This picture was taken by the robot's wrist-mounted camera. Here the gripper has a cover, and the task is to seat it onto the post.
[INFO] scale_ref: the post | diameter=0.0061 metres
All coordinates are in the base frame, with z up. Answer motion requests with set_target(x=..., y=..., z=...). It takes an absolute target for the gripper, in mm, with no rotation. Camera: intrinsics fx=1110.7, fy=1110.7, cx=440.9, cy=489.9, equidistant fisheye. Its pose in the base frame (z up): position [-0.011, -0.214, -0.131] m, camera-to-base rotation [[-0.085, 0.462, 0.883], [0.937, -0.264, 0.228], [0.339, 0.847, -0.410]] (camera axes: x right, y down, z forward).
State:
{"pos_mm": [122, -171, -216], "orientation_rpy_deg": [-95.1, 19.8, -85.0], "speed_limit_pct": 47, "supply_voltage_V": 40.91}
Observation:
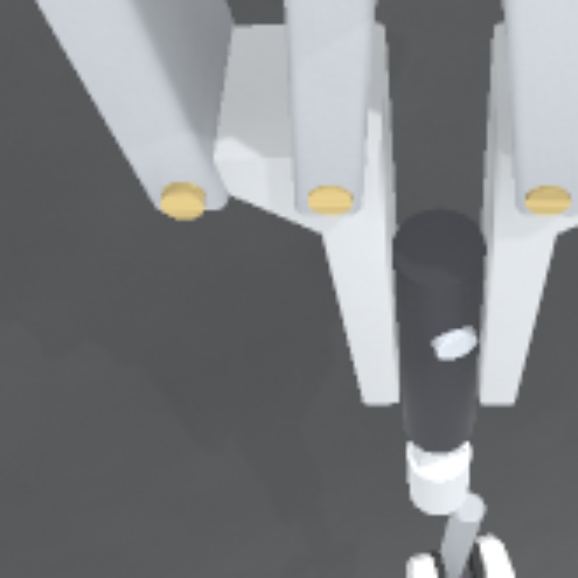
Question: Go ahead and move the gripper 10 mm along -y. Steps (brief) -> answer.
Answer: Now at [122, -171, -216]
Move by [0, -10, 0]
x: 122 + 0 = 122
y: -171 - 10 = -181
z: -216 + 0 = -216
Answer: set_target(x=122, y=-181, z=-216)
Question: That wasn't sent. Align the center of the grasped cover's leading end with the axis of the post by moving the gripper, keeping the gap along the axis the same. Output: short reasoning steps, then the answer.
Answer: Now at [122, -171, -216]
Move by [0, 4, 5]
x: 122 + 0 = 122
y: -171 + 4 = -167
z: -216 + 5 = -211
Answer: set_target(x=122, y=-167, z=-211)
